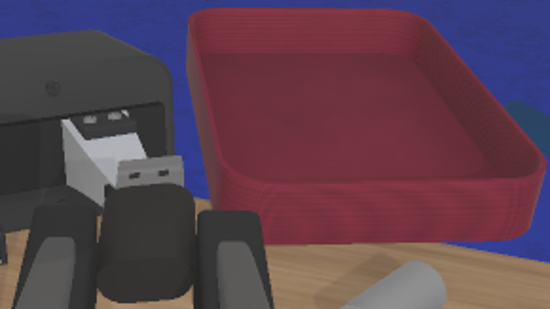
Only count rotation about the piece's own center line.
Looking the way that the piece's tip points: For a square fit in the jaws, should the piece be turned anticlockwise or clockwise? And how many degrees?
9 degrees clockwise
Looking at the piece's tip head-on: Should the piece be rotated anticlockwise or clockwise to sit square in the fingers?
anticlockwise
